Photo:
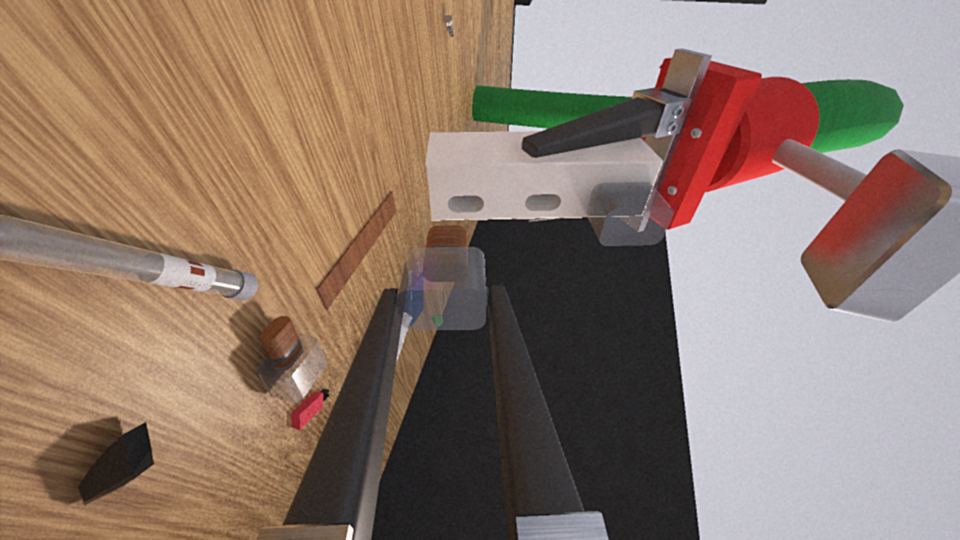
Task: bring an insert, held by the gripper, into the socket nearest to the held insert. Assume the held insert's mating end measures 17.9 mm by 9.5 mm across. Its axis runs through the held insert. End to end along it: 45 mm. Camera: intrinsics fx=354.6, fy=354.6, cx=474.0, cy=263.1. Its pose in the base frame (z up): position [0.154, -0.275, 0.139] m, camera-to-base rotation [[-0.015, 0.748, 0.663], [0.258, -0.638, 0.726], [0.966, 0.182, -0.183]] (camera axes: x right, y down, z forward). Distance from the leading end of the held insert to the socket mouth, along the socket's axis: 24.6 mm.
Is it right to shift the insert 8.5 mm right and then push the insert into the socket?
Yes. It's already straight, so go ahead.

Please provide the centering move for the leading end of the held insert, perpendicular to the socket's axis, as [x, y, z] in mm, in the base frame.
[0.4, 2.5, 8.1]

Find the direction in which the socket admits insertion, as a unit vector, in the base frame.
[0.00, 0.96, -0.29]

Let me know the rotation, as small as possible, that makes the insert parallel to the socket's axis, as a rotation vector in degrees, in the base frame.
[-1, 0, 0]

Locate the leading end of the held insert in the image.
[447, 233]

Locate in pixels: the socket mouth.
[465, 204]

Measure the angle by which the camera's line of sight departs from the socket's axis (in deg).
32

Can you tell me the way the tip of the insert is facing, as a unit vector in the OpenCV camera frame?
[-0.02, -0.66, 0.75]

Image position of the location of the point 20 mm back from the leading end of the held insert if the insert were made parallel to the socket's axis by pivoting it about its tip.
[446, 263]

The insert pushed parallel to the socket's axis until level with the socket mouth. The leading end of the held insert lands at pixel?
[448, 203]
